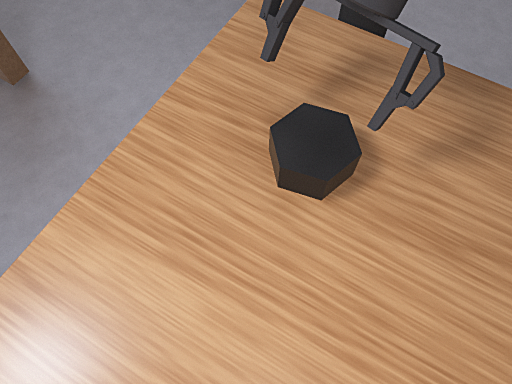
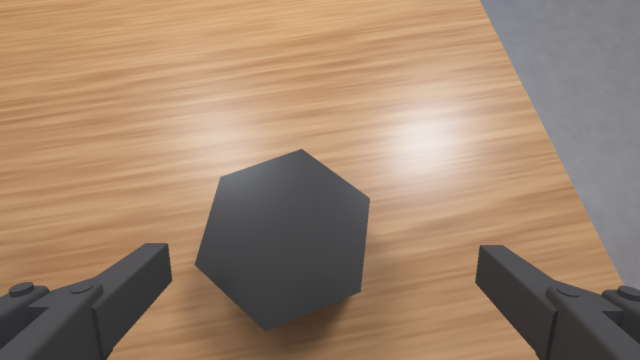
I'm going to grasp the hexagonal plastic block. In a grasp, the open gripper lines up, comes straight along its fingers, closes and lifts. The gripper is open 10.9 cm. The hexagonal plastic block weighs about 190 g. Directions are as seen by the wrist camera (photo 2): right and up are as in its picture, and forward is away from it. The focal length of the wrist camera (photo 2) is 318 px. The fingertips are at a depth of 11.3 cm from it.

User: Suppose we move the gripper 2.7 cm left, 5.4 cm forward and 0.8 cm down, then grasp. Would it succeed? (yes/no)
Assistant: yes

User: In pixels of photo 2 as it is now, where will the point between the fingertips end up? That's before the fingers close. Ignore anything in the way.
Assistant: (270, 251)
